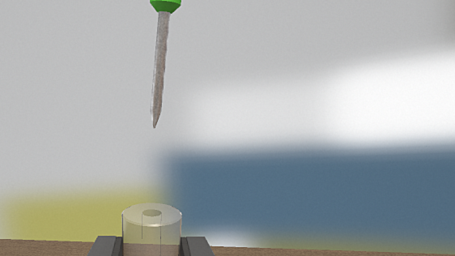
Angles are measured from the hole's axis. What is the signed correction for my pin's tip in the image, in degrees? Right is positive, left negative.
4°

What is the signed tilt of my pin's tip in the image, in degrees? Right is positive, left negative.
-4°

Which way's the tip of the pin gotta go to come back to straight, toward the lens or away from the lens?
Away
